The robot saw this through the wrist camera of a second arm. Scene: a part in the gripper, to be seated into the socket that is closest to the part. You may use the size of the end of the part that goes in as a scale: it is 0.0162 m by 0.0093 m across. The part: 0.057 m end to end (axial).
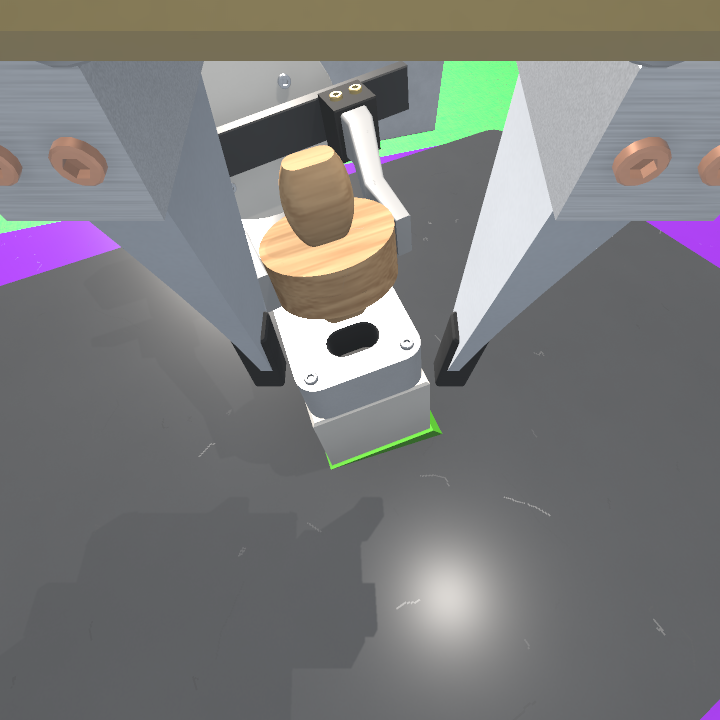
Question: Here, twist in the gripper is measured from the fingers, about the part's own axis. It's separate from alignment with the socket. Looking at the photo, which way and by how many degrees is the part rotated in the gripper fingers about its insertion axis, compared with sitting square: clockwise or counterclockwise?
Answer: clockwise, 6°

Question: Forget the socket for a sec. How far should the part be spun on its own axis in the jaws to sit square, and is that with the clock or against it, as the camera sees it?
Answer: 6 degrees against the clock

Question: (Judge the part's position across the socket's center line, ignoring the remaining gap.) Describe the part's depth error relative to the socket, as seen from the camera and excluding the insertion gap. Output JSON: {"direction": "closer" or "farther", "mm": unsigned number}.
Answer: {"direction": "farther", "mm": 6}

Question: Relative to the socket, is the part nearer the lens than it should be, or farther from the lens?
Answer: Farther
